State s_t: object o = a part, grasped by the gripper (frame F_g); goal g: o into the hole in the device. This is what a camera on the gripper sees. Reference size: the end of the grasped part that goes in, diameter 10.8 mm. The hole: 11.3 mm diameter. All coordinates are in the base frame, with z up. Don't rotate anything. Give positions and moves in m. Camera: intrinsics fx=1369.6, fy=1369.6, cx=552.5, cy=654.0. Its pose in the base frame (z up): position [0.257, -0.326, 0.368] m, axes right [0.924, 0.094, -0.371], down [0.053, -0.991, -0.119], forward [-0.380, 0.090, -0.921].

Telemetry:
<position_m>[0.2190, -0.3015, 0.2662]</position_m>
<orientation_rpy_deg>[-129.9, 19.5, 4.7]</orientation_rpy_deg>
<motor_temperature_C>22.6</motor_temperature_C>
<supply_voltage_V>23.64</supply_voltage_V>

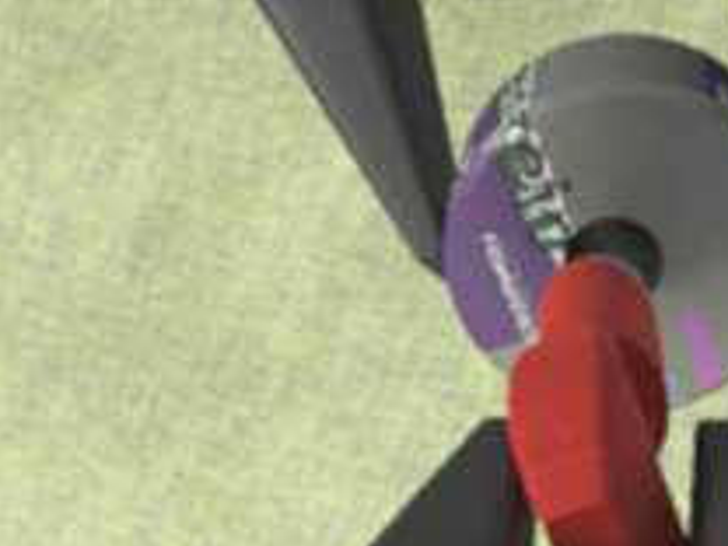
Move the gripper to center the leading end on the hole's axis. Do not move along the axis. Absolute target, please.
[0.2203, -0.3016, 0.2655]
